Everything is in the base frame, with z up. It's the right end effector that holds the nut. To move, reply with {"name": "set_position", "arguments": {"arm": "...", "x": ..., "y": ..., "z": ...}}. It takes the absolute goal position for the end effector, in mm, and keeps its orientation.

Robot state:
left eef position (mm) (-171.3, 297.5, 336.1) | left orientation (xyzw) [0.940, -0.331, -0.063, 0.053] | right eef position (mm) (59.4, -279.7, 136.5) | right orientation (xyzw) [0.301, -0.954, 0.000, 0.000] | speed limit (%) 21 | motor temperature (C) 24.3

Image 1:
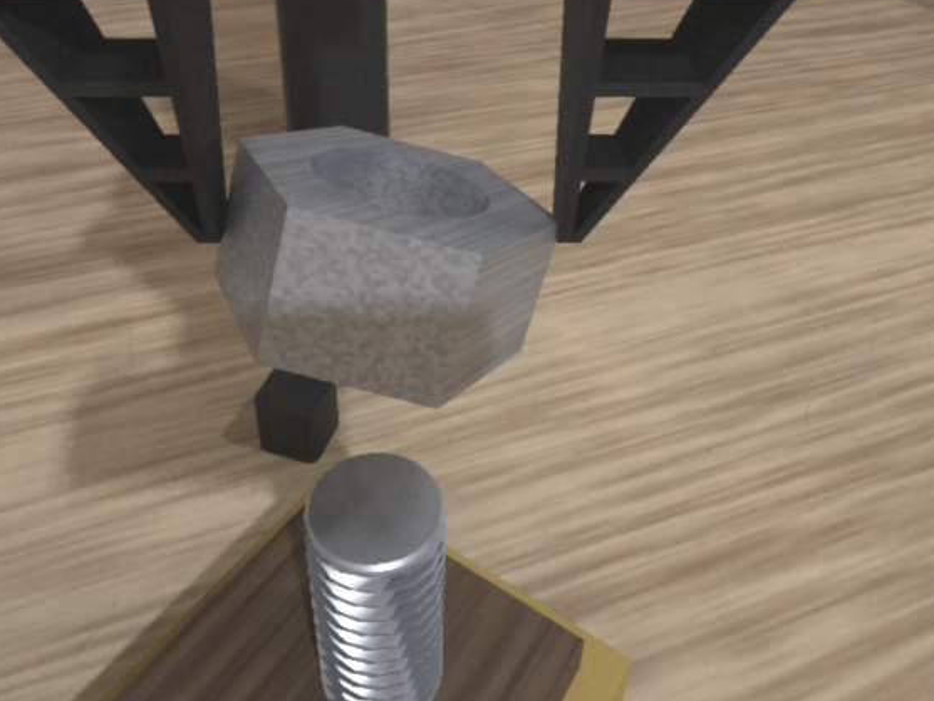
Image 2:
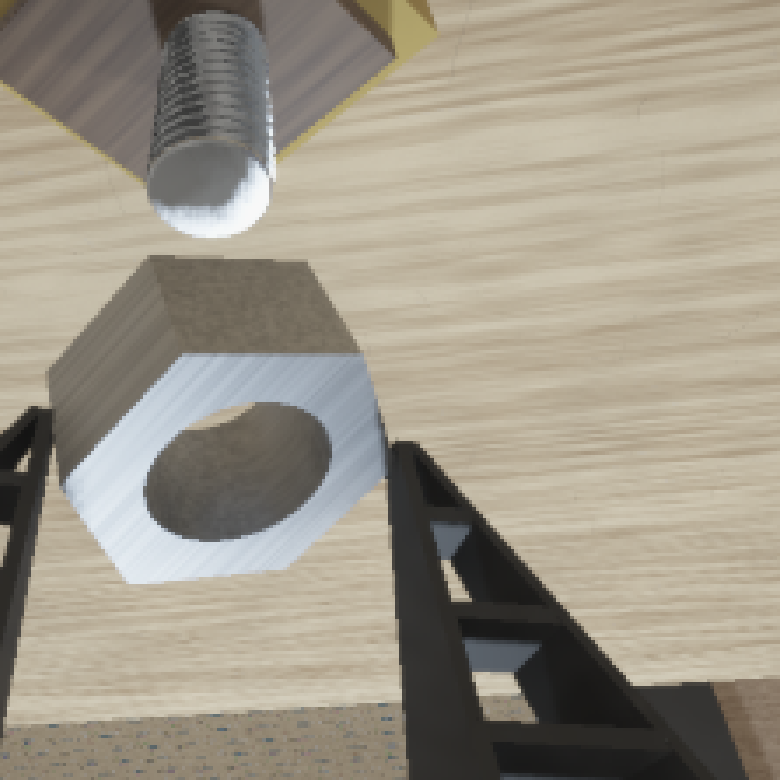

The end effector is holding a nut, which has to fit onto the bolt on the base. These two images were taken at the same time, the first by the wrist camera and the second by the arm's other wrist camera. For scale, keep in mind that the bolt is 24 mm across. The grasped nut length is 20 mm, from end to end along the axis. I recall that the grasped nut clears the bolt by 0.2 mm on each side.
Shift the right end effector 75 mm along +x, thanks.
{"name": "set_position", "arguments": {"arm": "right", "x": 134.4, "y": -279.7, "z": 136.5}}

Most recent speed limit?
21%
